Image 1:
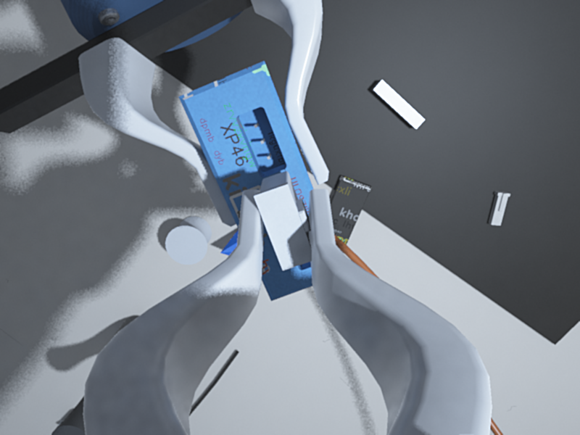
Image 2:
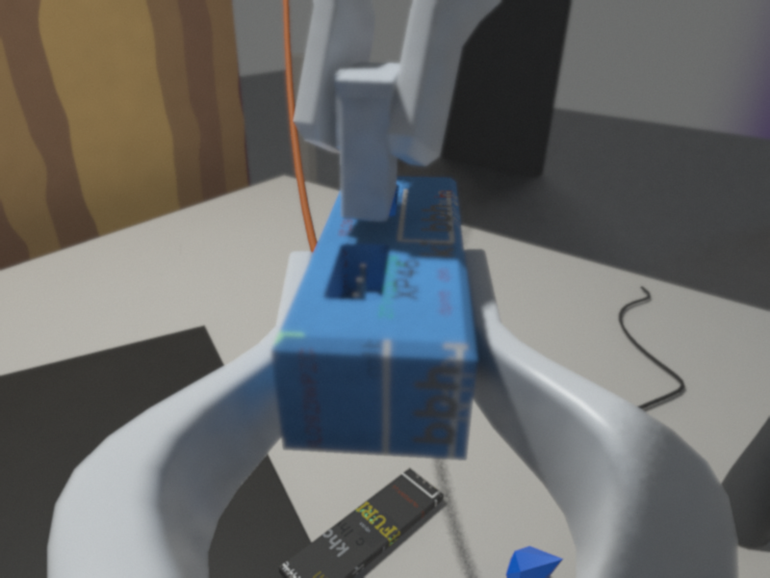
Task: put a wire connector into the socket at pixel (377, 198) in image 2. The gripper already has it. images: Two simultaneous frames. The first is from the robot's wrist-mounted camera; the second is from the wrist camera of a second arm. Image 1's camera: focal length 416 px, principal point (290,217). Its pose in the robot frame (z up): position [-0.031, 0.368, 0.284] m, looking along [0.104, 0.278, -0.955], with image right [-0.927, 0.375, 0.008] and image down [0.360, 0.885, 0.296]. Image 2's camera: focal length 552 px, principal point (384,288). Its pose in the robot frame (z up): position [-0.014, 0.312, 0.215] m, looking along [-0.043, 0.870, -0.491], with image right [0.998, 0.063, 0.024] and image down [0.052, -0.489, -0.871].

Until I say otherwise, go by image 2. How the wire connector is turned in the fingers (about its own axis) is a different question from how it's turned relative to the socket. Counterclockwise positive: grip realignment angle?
-18.9°
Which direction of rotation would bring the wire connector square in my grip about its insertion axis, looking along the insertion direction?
Clockwise
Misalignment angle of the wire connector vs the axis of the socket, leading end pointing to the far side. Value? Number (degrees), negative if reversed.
0.0
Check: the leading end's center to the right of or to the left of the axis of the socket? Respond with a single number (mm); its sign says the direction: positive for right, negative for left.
-1
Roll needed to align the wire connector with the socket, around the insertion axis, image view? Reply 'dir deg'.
ccw 1.9
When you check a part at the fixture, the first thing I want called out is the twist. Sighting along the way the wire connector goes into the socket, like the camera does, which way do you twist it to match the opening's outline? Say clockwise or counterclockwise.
counterclockwise
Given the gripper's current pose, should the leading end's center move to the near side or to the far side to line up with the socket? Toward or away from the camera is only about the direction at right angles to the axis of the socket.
Far side
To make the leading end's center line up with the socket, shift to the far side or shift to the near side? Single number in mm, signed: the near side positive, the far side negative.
-12
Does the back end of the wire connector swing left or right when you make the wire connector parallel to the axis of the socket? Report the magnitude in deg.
Left, 1.2°
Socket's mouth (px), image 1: (301,240)
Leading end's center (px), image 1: (285,203)
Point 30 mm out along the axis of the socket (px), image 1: (310,292)
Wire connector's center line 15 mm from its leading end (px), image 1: (285,222)
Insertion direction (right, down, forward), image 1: [-0.03, -0.29, 0.96]
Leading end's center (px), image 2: (370,201)
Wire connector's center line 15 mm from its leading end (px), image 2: (371,101)
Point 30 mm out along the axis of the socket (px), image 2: (376,8)
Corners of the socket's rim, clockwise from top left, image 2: (361,183), (400,184), (395,216), (350,215)
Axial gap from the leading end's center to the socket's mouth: 4 mm
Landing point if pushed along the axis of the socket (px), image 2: (370,224)
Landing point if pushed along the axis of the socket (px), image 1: (285,200)
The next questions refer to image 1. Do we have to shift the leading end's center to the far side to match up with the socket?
Yes
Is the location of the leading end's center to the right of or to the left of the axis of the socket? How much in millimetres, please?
Left, 3 mm
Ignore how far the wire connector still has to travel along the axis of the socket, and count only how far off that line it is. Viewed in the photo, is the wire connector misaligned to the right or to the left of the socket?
Left
